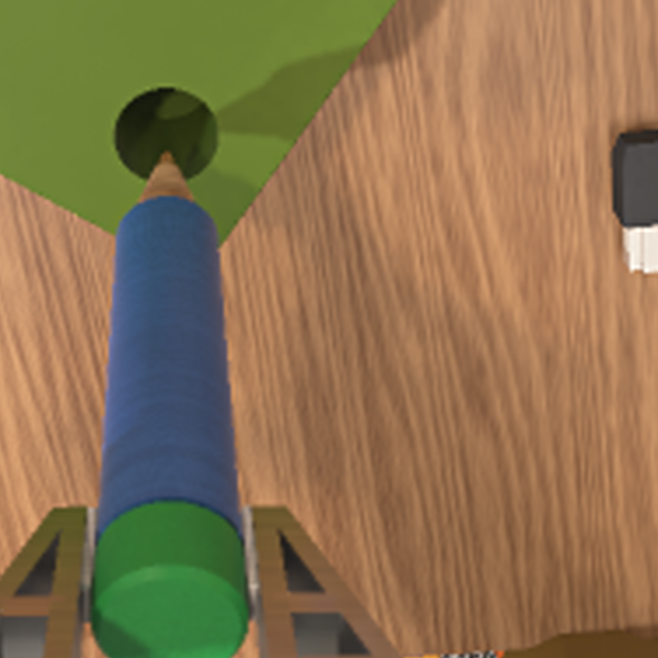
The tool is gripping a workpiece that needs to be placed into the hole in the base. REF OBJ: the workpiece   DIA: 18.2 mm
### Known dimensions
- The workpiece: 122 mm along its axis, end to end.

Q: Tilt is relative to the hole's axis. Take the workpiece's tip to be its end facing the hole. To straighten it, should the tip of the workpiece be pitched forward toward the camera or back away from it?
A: The tip should be pitched back away from the camera.
